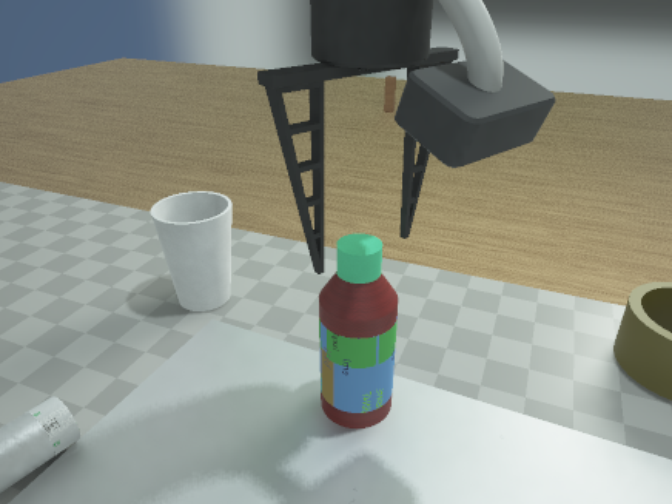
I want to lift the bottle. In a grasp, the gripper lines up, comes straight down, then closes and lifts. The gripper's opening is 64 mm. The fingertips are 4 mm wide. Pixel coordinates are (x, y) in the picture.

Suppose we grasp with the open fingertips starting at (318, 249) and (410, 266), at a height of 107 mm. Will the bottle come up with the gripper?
No.
